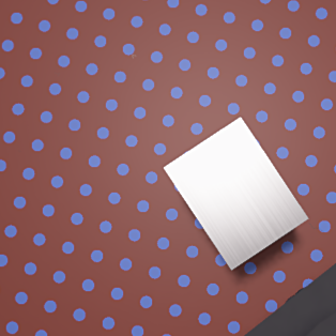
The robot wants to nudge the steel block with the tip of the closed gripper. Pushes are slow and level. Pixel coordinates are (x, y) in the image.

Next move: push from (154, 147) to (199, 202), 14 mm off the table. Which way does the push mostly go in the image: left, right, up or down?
down

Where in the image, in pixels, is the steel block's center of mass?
(235, 196)

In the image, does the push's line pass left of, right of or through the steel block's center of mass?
Left of it

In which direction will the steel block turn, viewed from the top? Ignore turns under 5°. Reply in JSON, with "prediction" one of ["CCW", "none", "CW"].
{"prediction": "CCW"}
